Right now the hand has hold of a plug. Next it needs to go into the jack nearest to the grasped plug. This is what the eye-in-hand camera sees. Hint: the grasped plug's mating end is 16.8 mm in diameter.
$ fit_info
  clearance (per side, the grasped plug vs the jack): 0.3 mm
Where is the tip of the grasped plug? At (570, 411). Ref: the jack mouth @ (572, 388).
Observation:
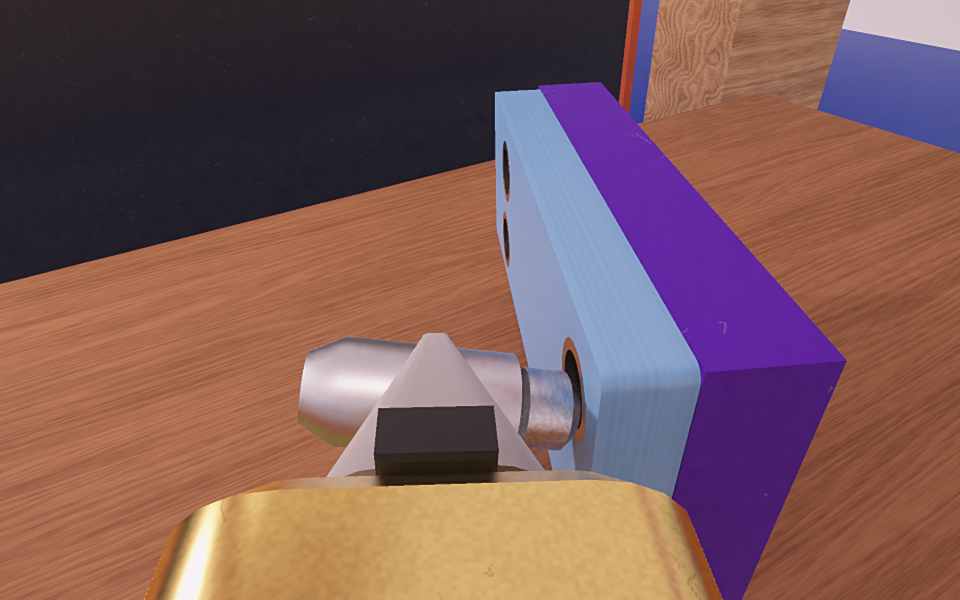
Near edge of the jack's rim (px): (581, 387)
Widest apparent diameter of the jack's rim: 80 px
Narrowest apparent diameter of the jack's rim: 16 px
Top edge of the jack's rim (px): (568, 349)
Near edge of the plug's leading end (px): (580, 411)
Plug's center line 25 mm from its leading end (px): (455, 400)
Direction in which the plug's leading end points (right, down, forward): [0.97, 0.12, 0.19]
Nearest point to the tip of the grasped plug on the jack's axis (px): (566, 389)
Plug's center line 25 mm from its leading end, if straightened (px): (454, 421)

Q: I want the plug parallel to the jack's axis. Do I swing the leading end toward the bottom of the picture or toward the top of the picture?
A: Up

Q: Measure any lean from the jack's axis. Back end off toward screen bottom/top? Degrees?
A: Toward screen top, 10°

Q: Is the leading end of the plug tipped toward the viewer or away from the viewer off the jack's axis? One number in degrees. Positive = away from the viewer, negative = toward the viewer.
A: 10

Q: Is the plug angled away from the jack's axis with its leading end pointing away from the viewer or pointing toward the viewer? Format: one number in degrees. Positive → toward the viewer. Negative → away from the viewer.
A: -10
